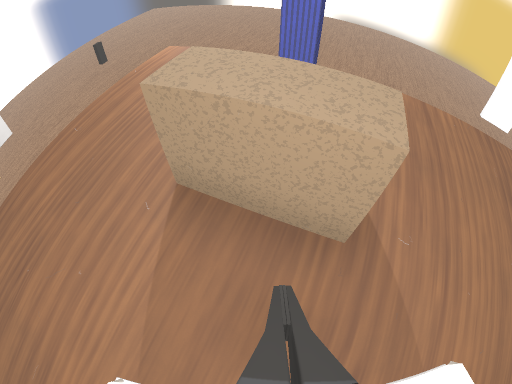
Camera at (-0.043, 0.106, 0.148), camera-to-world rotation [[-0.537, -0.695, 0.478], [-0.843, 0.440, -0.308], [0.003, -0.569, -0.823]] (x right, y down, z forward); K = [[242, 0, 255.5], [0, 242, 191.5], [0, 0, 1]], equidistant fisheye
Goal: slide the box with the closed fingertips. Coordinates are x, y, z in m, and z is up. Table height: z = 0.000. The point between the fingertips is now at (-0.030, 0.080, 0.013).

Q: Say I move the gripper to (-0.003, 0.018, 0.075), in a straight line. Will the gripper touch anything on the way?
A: Yes.
